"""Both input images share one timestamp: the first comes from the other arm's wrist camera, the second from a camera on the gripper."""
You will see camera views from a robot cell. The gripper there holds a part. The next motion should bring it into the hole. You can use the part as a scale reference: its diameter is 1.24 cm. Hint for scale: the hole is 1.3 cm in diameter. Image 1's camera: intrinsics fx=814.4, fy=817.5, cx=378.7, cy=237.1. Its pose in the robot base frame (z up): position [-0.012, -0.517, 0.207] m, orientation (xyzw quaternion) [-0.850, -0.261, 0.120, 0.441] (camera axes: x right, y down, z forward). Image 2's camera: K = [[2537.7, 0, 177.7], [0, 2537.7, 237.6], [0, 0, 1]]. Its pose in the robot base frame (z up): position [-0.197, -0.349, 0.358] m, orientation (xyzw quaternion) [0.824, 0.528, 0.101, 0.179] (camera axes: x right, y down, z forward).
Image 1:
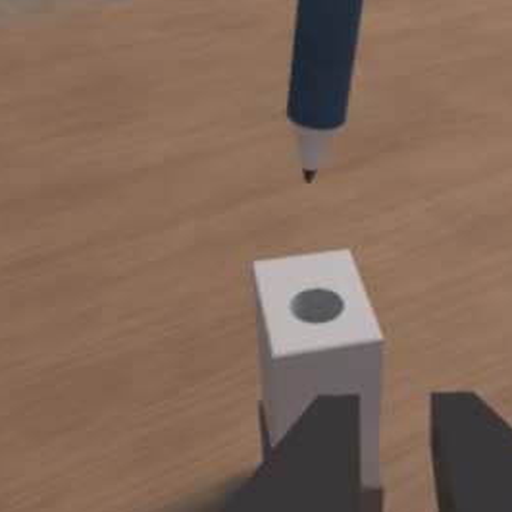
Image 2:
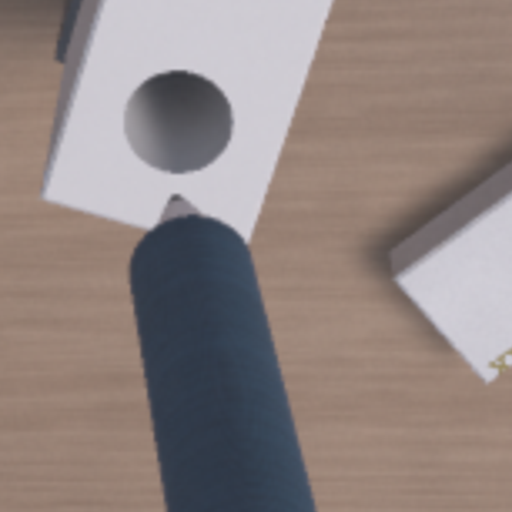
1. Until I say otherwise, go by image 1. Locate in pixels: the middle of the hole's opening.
[317, 305]
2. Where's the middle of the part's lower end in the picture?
[307, 181]
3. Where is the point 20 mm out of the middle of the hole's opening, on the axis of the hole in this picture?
[315, 236]
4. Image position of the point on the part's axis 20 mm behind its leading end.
[318, 98]
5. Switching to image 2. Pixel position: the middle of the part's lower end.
[175, 198]
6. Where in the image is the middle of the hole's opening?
[178, 122]
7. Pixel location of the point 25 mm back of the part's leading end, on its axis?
[199, 313]
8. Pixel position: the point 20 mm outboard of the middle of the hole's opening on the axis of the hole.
[174, 187]
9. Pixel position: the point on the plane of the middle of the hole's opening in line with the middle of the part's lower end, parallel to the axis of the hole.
[182, 91]
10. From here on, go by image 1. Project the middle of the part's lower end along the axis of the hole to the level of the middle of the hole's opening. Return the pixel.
[311, 295]
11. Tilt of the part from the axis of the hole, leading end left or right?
Left
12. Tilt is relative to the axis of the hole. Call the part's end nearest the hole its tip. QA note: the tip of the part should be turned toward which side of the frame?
Right
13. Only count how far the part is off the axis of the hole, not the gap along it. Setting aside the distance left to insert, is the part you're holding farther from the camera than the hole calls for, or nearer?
Farther
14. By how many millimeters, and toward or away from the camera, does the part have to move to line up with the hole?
4 mm toward the camera.
